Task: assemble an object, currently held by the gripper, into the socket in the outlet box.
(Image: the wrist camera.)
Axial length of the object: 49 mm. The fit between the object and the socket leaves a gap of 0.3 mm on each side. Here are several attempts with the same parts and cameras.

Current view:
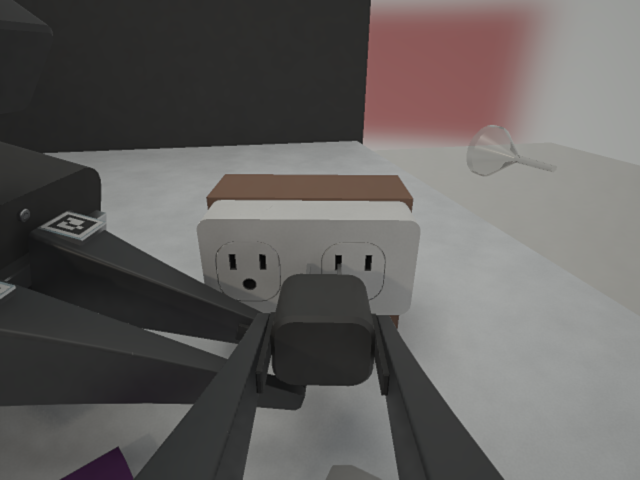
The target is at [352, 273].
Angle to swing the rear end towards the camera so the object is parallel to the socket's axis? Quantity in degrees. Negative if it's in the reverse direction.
-5
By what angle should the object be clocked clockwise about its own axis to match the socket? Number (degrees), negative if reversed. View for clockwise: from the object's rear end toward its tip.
0
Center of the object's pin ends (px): [323, 281]

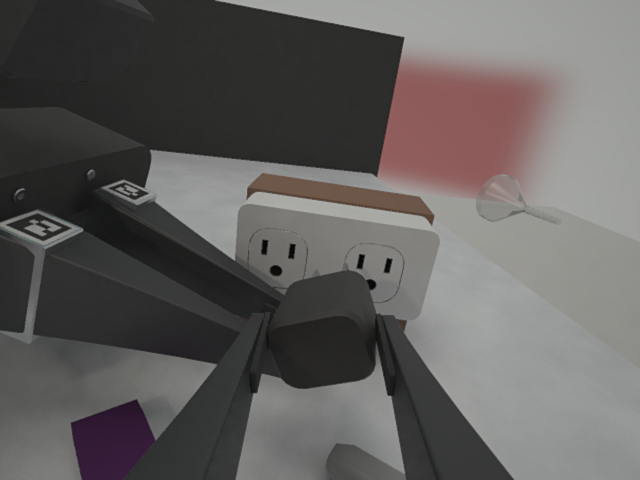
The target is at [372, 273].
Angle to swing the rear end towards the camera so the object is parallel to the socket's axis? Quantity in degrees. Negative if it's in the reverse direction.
-2
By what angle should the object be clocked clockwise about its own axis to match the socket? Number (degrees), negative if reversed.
25
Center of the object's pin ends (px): [336, 283]

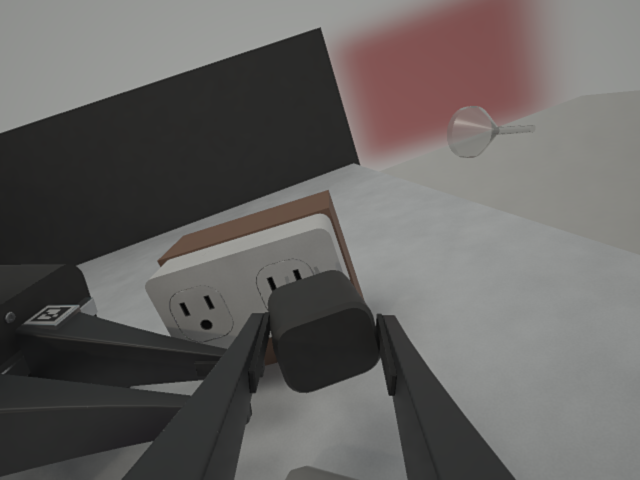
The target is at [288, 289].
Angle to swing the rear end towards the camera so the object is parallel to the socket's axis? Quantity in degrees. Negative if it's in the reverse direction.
-7
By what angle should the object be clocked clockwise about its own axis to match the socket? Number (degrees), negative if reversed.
-3
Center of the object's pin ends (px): [306, 288]
